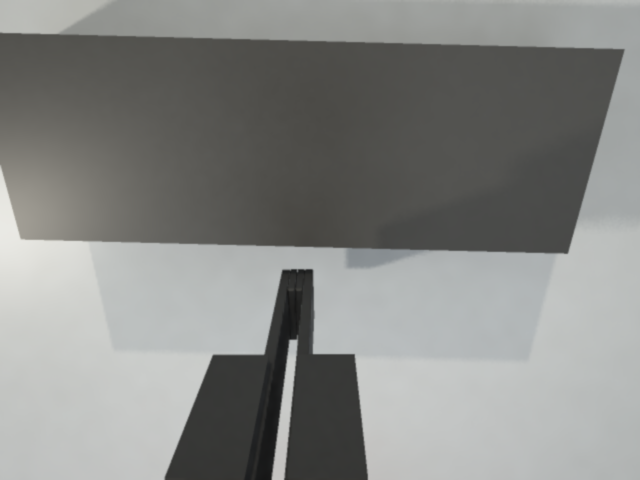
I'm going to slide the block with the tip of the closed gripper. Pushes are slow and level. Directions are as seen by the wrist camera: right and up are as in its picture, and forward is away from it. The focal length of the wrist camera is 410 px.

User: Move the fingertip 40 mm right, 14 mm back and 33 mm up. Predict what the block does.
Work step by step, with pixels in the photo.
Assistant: The push goes from (298, 292) to (415, 197).
In the photo, it goes mostly right.
The center of mass is at (297, 143). Projected to the push's height, it's at (296, 147).
The push's line passes below the center of mass.
Pushing right, below the center of mass, turns it counterclockwise.
Answer: It slides, and turns counterclockwise by about 15° (seen from above).

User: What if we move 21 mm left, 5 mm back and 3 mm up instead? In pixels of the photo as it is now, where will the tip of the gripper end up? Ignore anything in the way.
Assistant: (239, 284)
